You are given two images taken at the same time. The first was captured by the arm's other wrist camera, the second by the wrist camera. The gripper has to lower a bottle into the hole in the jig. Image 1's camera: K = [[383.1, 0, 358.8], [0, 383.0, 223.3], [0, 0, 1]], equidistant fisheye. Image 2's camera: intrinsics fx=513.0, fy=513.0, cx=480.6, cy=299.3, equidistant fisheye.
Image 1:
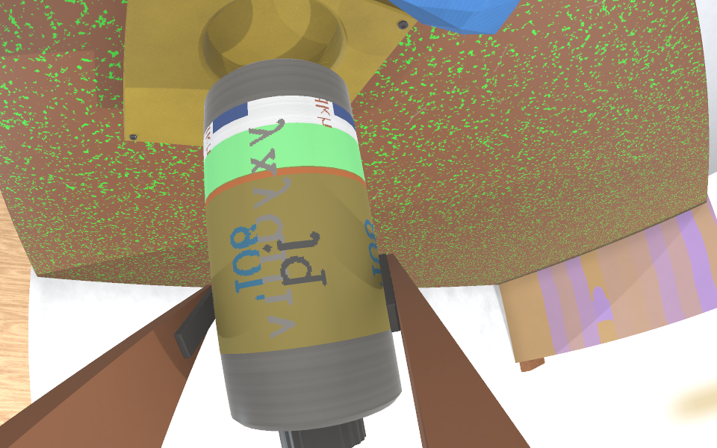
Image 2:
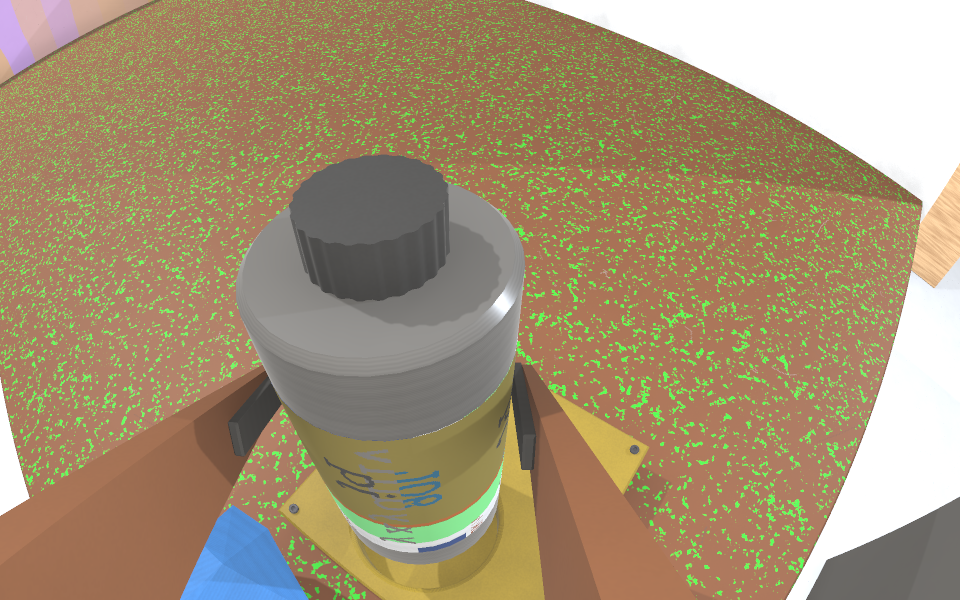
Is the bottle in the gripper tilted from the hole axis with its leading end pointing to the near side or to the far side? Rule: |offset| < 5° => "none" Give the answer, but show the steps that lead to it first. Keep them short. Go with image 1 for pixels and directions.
If it were straight, the bottle would be seen about 50° from end-on
It's seen about 57° from end-on
Its rear end leans 57 - 50 = 7° to the far side, so its leading end points to the near side
=> near side

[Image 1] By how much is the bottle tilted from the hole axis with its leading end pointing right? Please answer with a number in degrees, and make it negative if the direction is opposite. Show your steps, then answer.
Leading end at (276, 101)
50 mm back along its center line: (289, 227)
If it were straight, that would be at (285, 222)
The difference has a component of 3.8 px right
At about 3.03 px/mm, that's 3.8 / 3.03 = 1.3 mm
Its rear end leans asin(1.3 / 50) = 1° that way, so its leading end points left
=> -1

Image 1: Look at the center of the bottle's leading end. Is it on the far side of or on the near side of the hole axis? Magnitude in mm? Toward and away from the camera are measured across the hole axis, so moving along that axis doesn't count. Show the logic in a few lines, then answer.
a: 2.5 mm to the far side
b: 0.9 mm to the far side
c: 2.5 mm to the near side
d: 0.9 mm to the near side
Image 1: leading end at (276, 101), hole at (273, 51)
Image 2: leading end at (420, 492), hole at (425, 516)
Let g be the gap along the axis, d the offset away from image 1's camera, and s the offset to the right in image 1
s ≈ 0.4 mm
In image 1 it looks 19.3 mm out along the axis: 0.68 g + 0.73 d = 19.3
In image 2 it looks 1.1 mm across the axis (right is positive): 0.57 d - 0.82 s = 1.1
Solving: g = 25.7 mm, d = 2.5 mm
=> a

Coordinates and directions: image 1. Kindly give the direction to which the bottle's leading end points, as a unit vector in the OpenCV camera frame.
[-0.16, -0.96, 0.23]

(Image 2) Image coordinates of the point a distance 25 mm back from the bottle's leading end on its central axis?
(413, 461)

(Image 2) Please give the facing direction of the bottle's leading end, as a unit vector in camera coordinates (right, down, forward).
[-0.02, 0.70, 0.71]

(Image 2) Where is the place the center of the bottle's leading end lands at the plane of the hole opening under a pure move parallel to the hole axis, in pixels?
(426, 510)

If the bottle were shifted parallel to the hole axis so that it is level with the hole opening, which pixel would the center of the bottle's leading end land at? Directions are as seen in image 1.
(274, 55)
